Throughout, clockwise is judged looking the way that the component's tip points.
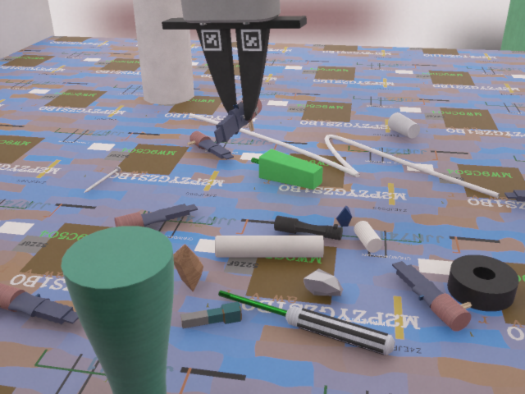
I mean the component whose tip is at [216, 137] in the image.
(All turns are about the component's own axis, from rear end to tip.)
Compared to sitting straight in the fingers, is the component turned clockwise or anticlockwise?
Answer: Clockwise
